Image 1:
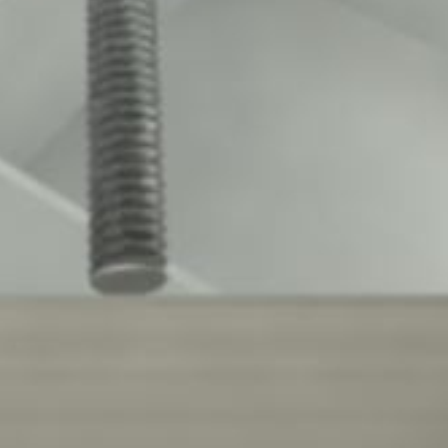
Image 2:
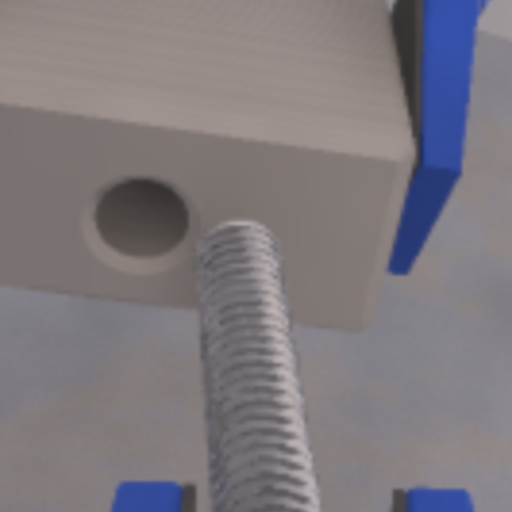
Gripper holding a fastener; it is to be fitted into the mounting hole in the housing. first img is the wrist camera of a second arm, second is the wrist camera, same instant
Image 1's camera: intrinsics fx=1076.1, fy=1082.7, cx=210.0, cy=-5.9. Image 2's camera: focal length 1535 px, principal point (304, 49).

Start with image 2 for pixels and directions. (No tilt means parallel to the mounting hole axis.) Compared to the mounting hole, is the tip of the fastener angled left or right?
Left.
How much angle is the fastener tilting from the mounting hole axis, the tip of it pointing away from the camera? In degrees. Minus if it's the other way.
1
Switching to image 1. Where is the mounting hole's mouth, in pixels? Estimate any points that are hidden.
(220, 333)
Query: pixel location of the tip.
(128, 284)
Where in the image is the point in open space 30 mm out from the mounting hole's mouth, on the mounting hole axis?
(218, 64)
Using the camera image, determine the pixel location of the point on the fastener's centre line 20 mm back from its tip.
(123, 101)
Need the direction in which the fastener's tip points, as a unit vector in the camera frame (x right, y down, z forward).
[0.07, 0.83, -0.55]
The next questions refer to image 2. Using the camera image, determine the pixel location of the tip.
(237, 253)
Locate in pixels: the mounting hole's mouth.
(141, 225)
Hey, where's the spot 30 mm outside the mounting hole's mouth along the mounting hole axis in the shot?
(115, 442)
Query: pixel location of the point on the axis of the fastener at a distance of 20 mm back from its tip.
(253, 392)
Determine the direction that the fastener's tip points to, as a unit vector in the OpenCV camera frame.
[-0.10, -0.43, 0.90]
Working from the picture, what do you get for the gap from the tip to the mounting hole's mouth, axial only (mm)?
4
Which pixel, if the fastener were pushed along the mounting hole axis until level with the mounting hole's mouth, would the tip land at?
(238, 227)
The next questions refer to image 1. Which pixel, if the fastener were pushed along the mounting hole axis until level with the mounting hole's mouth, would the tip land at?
(126, 329)
